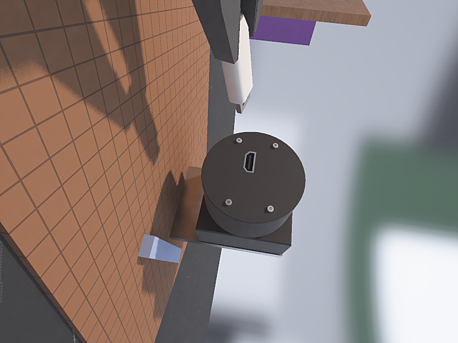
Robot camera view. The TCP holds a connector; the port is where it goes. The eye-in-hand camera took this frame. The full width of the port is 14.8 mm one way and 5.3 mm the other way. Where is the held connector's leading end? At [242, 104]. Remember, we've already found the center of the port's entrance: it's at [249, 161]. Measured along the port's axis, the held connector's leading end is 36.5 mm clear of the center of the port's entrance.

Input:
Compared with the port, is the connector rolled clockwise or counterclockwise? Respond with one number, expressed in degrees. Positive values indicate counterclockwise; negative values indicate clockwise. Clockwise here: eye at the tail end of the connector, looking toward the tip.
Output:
-15
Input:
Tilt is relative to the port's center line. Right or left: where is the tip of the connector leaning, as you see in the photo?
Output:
right
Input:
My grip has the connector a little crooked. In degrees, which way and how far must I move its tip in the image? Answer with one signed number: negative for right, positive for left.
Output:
9°
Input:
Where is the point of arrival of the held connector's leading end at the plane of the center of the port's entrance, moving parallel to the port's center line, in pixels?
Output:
[239, 141]
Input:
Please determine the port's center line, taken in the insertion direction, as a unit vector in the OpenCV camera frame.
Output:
[-0.01, 0.48, 0.87]
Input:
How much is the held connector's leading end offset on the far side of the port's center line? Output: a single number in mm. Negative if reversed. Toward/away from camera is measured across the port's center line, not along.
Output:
16
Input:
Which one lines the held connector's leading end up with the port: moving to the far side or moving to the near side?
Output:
near side
